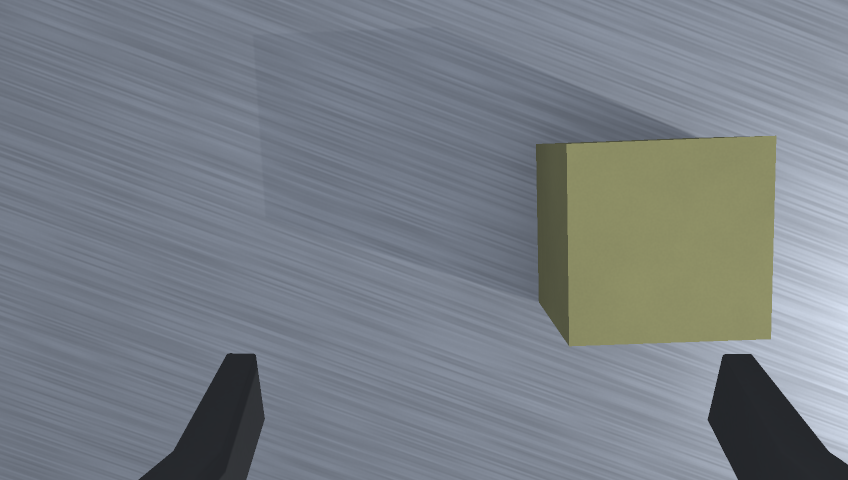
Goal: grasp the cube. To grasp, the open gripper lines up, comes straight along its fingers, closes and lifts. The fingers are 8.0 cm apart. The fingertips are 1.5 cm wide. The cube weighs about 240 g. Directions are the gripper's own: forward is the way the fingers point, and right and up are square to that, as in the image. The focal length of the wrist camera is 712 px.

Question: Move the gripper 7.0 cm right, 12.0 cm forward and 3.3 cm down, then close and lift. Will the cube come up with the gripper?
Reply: Yes.

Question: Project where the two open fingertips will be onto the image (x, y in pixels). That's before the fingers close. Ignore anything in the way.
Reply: (545, 240) and (777, 240)

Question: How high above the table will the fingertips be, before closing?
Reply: 4.3 cm

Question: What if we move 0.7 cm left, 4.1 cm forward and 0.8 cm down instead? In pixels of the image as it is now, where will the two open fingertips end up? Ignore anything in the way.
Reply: (272, 300) and (616, 300)
